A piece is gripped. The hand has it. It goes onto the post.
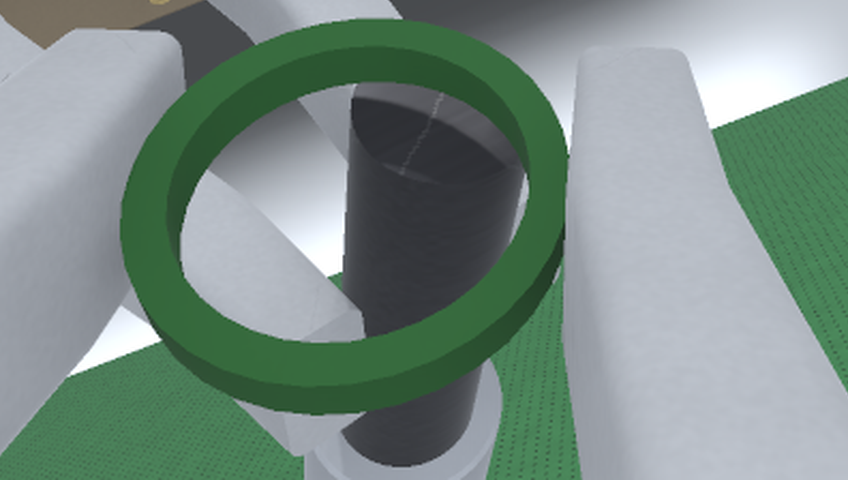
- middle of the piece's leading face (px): (360, 214)
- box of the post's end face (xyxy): [351, 41, 536, 184]
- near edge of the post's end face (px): (439, 183)
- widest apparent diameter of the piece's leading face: 442 px
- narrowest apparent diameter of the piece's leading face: 351 px
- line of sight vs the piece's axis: 34°
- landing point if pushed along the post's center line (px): (359, 232)
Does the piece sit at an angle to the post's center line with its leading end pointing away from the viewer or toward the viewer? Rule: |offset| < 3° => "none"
none
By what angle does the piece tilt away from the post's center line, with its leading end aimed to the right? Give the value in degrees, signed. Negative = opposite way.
8
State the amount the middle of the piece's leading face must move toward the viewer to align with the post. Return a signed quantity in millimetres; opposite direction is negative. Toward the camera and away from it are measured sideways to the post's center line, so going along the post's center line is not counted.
-14
